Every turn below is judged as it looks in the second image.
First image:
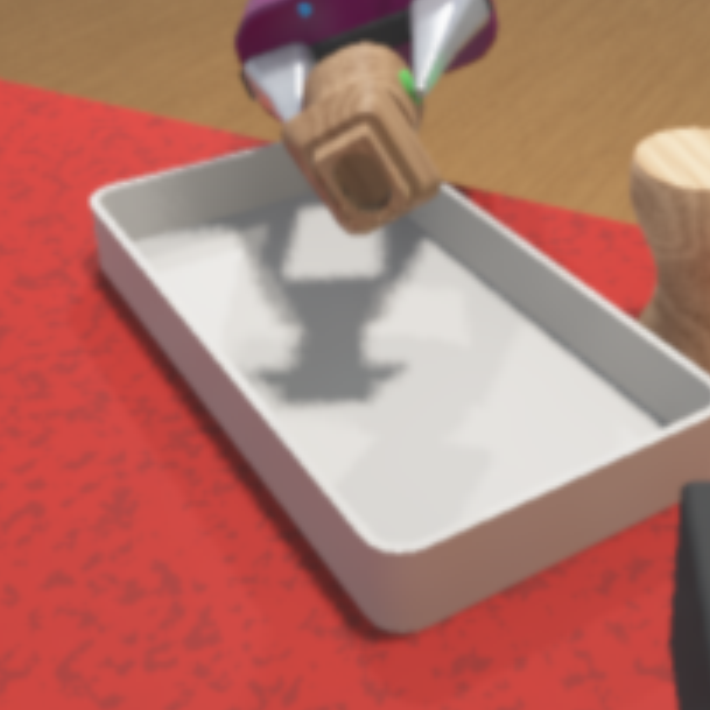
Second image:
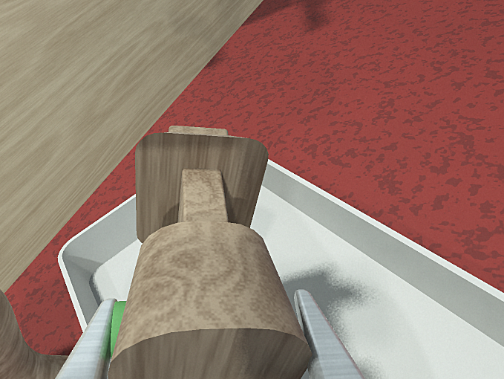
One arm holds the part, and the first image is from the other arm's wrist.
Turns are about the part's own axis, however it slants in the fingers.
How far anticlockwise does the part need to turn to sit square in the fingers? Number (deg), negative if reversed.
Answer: +9
